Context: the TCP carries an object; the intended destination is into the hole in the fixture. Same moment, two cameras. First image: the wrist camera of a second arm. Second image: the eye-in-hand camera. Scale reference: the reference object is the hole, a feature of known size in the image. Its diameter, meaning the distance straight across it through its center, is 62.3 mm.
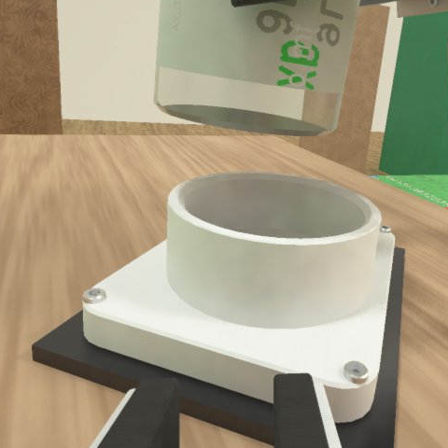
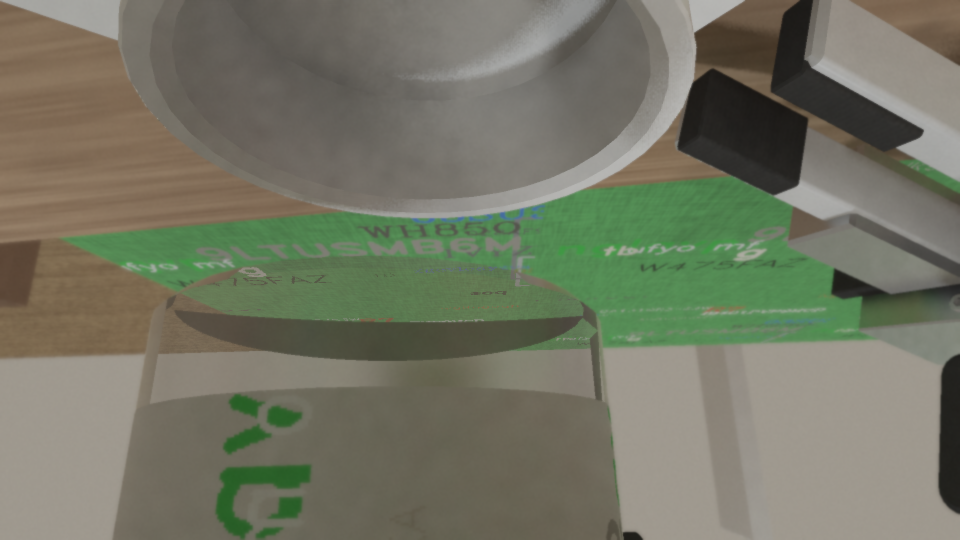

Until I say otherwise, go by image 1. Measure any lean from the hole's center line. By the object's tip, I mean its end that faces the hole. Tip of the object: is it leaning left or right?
Left.

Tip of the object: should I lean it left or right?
Right.

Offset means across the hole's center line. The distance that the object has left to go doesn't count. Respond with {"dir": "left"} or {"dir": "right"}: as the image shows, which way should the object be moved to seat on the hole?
{"dir": "right"}

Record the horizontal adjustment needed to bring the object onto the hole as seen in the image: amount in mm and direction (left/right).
12 mm right

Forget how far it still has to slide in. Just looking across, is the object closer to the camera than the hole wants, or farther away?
farther away

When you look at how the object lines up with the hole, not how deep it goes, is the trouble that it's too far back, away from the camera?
Yes
